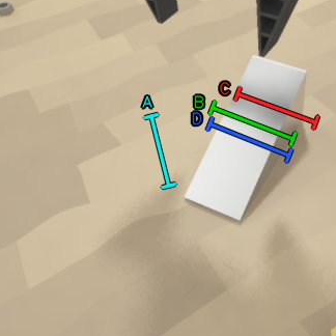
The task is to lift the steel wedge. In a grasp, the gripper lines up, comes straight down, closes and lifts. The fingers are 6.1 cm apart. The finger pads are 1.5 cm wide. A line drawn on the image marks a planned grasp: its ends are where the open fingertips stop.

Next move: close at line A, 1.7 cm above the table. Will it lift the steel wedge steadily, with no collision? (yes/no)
no
